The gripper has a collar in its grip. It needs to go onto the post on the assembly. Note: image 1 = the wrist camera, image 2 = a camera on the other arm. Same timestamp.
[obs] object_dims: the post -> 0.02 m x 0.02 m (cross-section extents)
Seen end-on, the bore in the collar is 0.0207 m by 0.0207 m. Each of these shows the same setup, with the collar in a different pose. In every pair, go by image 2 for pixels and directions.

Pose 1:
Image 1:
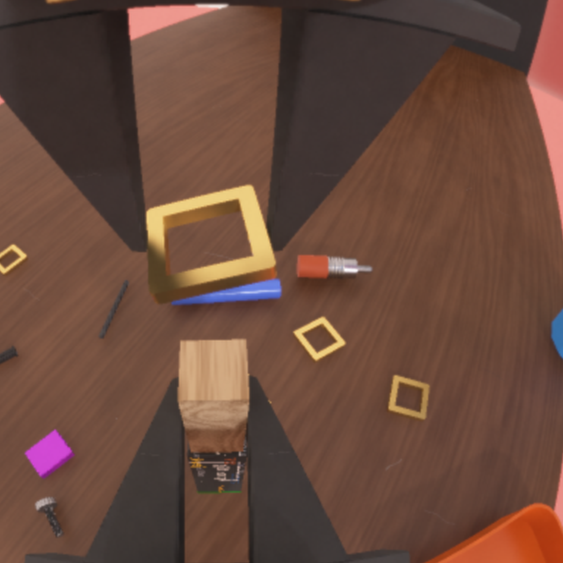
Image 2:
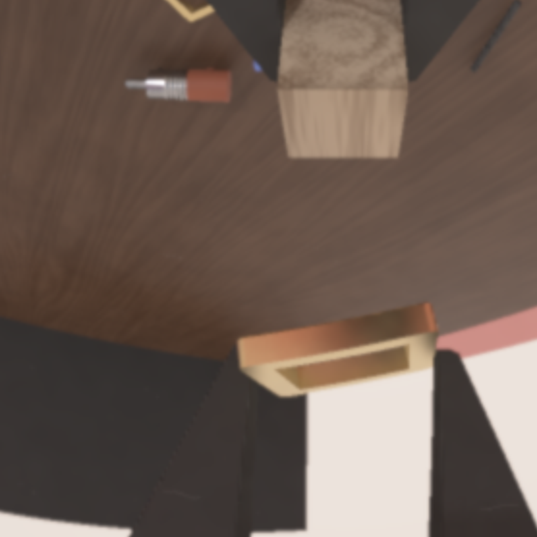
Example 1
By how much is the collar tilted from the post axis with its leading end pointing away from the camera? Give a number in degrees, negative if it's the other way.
3

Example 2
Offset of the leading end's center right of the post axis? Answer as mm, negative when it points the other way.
0.2
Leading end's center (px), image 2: [343, 344]
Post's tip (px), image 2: [342, 126]

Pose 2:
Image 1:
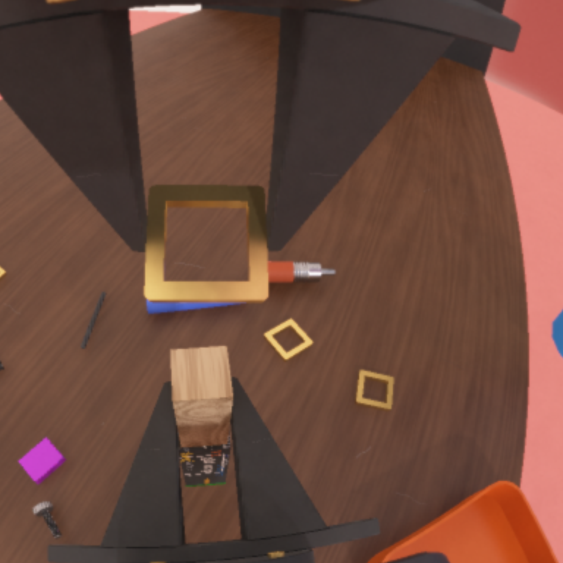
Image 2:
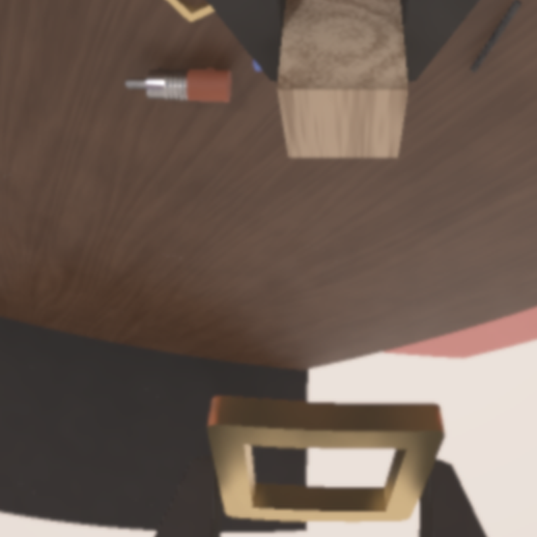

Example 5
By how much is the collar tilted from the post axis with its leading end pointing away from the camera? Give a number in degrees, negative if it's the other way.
29

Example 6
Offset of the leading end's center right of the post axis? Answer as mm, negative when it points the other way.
-2.7
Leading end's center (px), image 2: [322, 456]
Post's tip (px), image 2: [342, 126]

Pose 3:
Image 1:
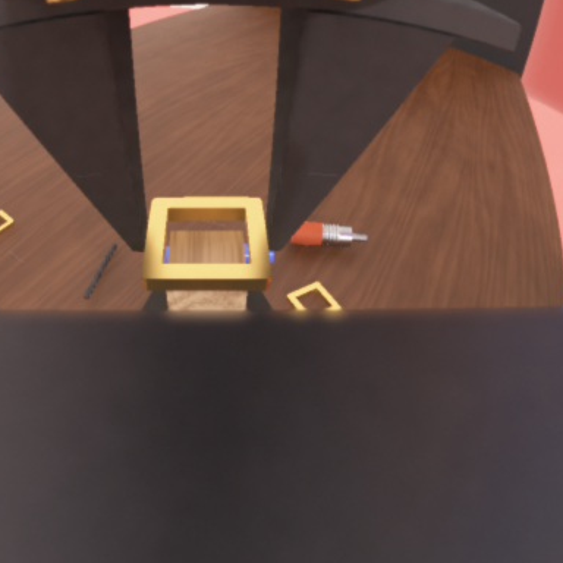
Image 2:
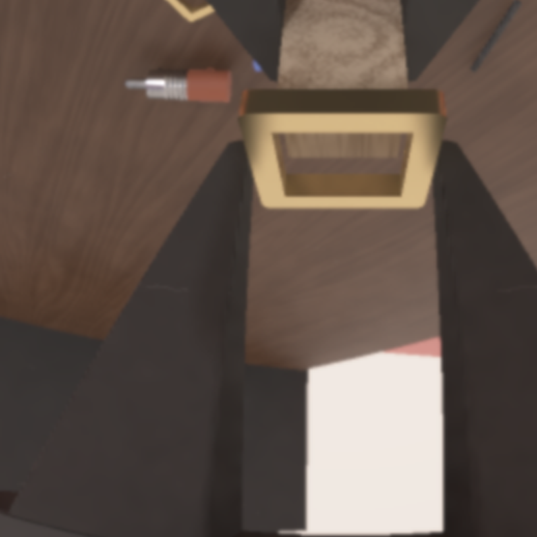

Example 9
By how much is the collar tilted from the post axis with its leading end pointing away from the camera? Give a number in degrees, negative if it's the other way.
0

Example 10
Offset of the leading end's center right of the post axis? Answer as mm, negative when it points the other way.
0.0
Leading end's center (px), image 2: [342, 143]
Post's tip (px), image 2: [342, 126]

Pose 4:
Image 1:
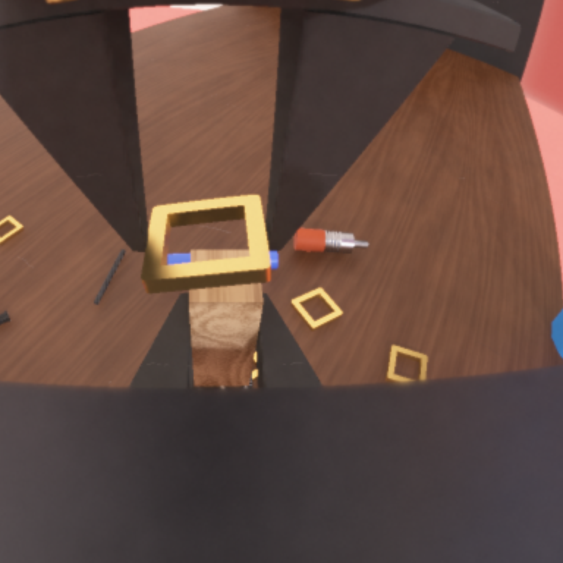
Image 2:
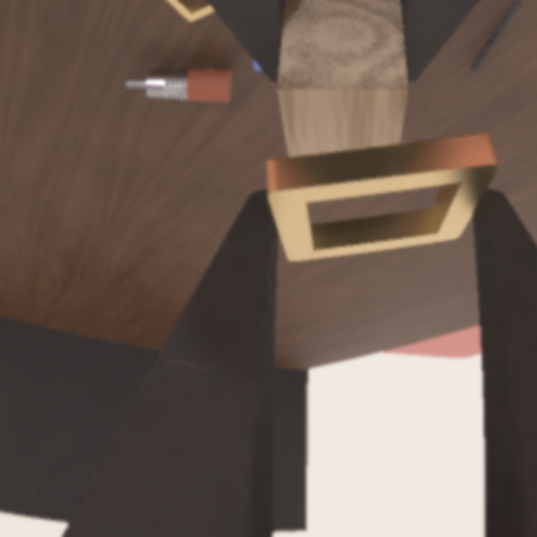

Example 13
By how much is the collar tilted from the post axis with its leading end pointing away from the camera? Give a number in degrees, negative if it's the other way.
-4

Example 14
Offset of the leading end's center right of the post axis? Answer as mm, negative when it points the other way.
5.0
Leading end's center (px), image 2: [375, 191]
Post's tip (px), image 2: [342, 126]
